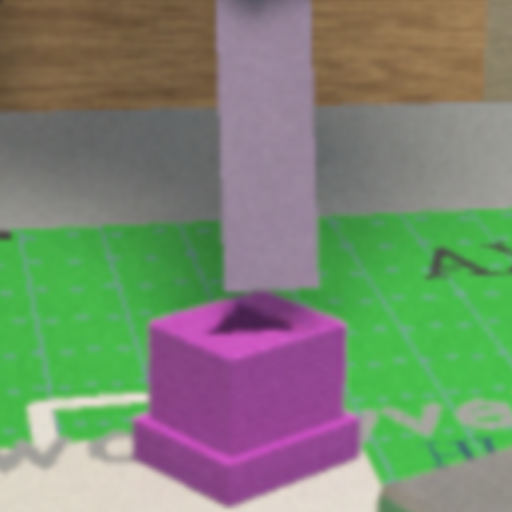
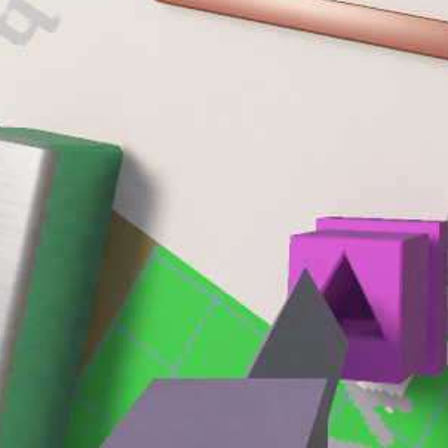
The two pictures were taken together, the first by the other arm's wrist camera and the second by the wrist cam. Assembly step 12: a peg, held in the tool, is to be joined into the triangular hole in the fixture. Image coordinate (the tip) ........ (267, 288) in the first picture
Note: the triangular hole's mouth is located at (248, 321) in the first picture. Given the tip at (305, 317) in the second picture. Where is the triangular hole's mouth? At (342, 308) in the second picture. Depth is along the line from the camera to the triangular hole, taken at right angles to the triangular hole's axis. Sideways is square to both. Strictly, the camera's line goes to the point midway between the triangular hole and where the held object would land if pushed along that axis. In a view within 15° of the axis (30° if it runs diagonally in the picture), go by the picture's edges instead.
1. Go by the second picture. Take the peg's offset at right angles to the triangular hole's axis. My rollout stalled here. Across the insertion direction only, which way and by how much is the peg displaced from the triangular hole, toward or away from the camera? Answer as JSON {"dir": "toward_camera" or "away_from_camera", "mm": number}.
{"dir": "away_from_camera", "mm": 4.1}
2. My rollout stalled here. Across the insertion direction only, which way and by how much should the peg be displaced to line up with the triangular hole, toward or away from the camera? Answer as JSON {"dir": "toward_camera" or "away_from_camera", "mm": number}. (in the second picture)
{"dir": "toward_camera", "mm": 4.1}
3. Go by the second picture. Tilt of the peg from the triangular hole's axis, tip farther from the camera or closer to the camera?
Farther
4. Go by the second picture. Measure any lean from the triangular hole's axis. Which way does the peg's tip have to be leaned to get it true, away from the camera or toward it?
Toward
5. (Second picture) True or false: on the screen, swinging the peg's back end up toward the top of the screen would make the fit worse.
False
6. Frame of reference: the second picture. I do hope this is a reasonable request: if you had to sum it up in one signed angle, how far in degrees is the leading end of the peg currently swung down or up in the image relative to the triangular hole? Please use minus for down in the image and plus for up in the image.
+14°
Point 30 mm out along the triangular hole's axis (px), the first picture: (248, 152)
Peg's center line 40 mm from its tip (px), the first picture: (260, 50)
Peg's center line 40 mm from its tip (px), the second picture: (261, 417)
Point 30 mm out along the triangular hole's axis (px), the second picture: (272, 337)
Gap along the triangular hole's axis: 0.70 cm
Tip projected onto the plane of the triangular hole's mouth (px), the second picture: (320, 311)
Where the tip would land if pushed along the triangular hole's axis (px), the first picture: (267, 327)
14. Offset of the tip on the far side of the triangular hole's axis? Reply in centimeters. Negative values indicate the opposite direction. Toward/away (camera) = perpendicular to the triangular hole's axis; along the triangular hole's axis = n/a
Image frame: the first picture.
-0.28
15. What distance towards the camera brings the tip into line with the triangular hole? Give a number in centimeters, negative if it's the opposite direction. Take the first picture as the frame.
-0.28
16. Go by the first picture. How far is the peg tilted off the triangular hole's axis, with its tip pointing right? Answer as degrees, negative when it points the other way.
+2
